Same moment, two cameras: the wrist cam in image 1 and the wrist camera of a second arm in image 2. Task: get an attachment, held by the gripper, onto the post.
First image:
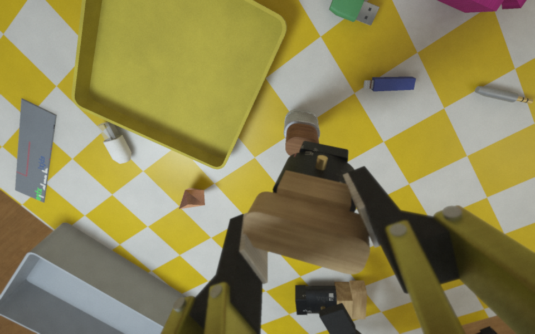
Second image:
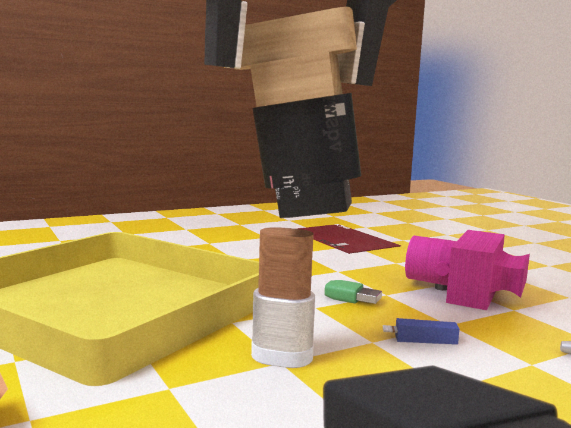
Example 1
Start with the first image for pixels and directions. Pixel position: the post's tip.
[302, 148]
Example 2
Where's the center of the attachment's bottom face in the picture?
[322, 159]
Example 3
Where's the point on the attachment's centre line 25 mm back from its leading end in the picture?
[318, 177]
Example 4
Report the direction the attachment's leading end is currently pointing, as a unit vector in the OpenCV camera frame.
[0.27, -0.45, 0.85]
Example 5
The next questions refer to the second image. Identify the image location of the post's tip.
[286, 232]
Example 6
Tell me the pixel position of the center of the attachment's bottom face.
[316, 210]
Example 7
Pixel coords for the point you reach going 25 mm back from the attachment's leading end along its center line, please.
[308, 152]
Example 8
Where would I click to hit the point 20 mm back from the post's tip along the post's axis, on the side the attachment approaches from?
[288, 187]
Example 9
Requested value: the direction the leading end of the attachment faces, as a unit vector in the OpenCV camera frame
[0.15, 0.97, 0.18]
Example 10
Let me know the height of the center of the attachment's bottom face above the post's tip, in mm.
10.9
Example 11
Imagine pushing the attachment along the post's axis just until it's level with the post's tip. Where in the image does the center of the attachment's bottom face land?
[315, 235]
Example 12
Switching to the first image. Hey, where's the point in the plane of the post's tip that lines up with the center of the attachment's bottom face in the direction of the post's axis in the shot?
[321, 152]
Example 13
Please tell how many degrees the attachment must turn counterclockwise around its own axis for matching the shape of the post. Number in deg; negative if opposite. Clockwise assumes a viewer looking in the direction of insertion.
-1
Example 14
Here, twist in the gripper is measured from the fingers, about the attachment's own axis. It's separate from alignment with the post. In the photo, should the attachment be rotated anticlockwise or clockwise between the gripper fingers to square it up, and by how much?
It should be rotated 33° anticlockwise between the fingers.
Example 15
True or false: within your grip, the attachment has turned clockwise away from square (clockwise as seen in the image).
True
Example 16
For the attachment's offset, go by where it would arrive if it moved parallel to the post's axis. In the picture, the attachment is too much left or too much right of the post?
Too much right
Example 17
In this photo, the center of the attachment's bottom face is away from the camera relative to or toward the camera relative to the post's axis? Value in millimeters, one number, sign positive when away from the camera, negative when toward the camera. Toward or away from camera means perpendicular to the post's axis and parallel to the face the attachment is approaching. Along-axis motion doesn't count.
4.4
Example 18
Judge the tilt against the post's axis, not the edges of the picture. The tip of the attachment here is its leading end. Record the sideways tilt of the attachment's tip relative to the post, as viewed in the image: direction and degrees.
Right, 10°
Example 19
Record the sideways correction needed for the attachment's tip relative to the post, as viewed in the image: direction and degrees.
Left, 10°
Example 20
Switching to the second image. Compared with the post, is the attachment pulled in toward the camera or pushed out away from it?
Pulled in
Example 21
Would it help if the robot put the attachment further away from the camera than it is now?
Yes
